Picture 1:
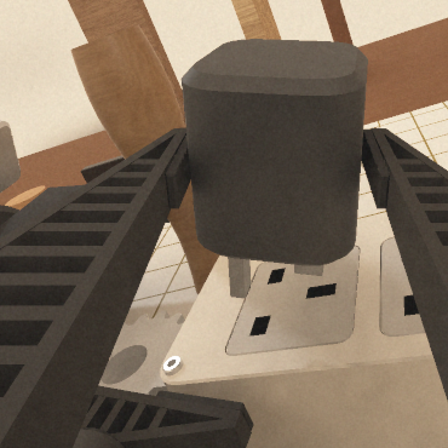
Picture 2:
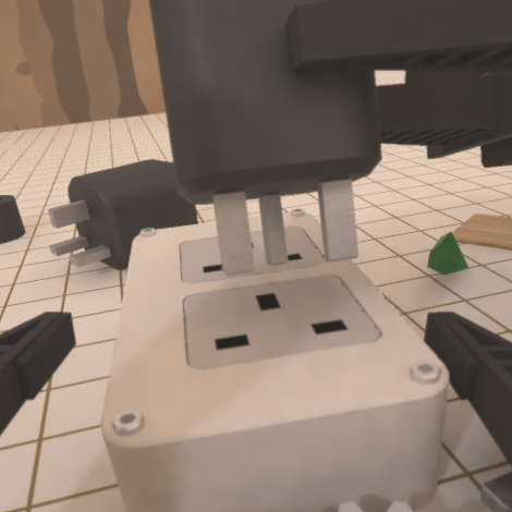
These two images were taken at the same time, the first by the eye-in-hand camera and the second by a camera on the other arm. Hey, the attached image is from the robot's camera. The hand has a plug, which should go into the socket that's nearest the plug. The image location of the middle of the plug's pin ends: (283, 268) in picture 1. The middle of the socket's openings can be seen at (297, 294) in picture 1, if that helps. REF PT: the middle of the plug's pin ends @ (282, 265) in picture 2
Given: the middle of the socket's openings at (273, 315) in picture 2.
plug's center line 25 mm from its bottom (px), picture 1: (282, 192)
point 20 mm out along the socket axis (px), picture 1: (275, 239)
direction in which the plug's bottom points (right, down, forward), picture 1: [0.00, 0.92, 0.40]
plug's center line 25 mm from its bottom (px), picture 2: (269, 151)
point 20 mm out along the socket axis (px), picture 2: (266, 234)
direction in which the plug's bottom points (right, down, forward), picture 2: [0.12, 0.98, 0.17]
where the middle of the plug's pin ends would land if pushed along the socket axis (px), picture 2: (286, 312)
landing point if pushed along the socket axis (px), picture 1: (296, 301)

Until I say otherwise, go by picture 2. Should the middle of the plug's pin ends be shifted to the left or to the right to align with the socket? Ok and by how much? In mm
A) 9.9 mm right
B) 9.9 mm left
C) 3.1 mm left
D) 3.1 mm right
C

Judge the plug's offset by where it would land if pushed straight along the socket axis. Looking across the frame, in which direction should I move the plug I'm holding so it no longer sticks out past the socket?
To the left.

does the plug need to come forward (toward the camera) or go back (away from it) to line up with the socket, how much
forward, 0.8 mm

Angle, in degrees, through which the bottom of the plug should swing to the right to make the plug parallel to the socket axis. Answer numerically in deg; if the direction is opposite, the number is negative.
-3

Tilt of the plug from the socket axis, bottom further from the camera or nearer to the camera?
nearer

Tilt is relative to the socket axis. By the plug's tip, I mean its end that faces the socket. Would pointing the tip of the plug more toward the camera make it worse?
Yes
